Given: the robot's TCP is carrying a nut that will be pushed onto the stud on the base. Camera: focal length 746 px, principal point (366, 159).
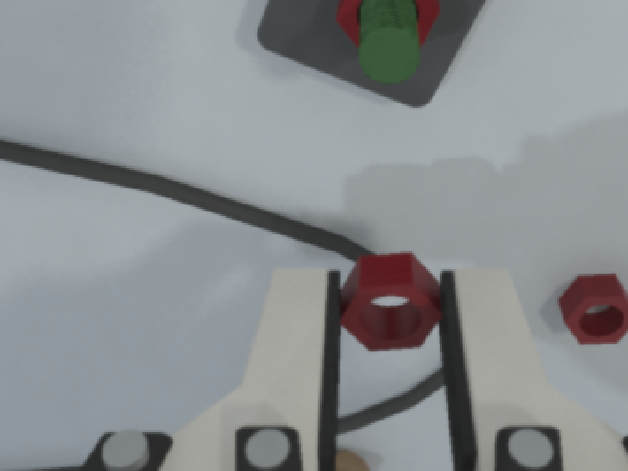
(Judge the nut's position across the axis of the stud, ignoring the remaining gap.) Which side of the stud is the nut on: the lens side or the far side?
the far side

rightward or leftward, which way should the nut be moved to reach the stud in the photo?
rightward

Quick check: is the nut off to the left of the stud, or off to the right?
It's off to the left.

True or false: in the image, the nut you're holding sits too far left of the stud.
True
